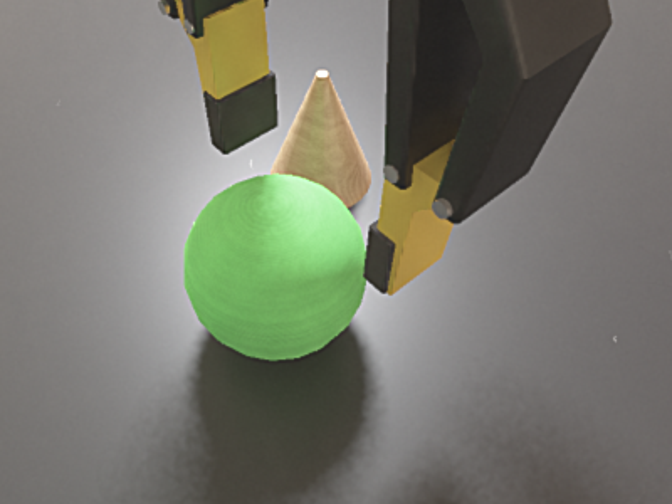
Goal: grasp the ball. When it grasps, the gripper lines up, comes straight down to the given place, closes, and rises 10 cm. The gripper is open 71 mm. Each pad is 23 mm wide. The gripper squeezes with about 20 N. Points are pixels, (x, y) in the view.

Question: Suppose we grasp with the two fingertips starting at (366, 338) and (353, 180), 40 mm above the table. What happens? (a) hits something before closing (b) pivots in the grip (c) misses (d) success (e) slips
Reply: e
